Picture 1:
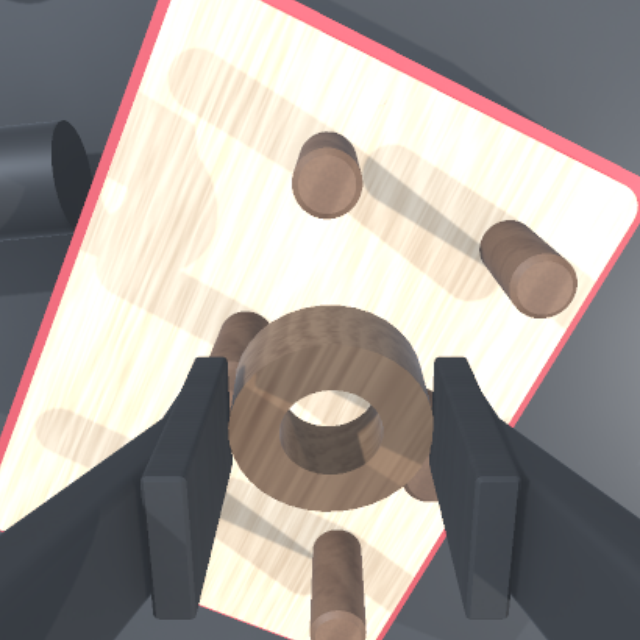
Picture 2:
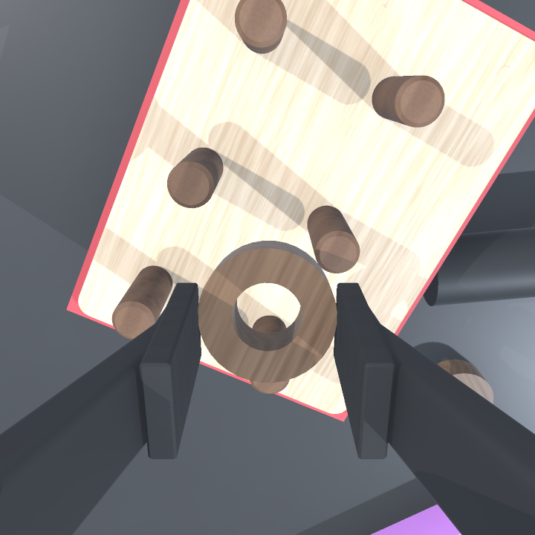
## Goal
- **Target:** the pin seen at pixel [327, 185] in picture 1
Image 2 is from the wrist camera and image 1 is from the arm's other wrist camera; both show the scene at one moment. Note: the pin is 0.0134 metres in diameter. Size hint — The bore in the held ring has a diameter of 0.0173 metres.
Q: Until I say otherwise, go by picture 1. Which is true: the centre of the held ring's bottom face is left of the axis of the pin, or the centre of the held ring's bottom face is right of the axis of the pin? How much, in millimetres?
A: 0.8 mm right
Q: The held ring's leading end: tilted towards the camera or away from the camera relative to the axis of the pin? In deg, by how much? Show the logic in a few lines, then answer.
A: Leading end at [329, 387]
10 mm back along its center line: [330, 419]
If it were straight, that would be at [328, 411]
The difference has a component of 8.4 px away from the camera
At about 5.31 px/mm, that's 8.4 / 5.31 = 1.6 mm
Its tail end leans asin(1.6 / 10) = 9° that way, so its leading end points towards the camera
=> 9° towards
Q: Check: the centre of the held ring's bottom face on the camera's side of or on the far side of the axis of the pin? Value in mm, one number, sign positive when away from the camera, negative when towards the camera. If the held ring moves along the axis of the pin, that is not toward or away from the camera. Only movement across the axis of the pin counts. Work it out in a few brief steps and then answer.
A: Picture 1: leading end at [329, 387], pin at [327, 185]
Picture 2: leading end at [268, 302], pin at [269, 378]
Let g be the gap along the axis, d the offset away from picture 1's camera, and s the offset to the right in picture 1
s ≈ 0.8 mm
In picture 1 it looks 36.2 mm out along the axis: 0.16 g + 0.99 d - 0.02 s = 36.2
In picture 2 it looks -20.1 mm out along the axis: 0.54 g - 0.84 d - 0.02 s = -20.1
Solving: g = 15.8 mm, d = 34.0 mm
=> 34.0
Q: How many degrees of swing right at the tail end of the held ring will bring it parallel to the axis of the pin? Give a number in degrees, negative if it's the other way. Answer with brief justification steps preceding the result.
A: Leading end at [329, 387]
10 mm back along its center line: [330, 419]
If it were straight, that would be at [328, 411]
The difference has a component of 1.9 px right
At about 5.88 px/mm, that's 1.9 / 5.88 = 0.3 mm
Its tail end leans asin(0.3 / 10) = 2° that way, so its leading end points left
=> -2
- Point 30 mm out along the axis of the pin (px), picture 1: [326, 217]
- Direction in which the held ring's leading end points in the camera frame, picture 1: [-0.03, -0.49, 0.87]
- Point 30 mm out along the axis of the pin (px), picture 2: [270, 439]
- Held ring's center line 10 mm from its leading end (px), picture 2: [267, 312]
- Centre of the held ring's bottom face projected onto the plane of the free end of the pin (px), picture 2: [268, 280]
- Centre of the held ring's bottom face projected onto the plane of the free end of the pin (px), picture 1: [329, 354]
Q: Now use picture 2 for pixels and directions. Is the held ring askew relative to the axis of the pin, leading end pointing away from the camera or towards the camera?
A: Away
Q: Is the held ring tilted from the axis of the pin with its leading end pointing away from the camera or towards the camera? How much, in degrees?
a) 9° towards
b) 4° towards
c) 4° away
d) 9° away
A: d
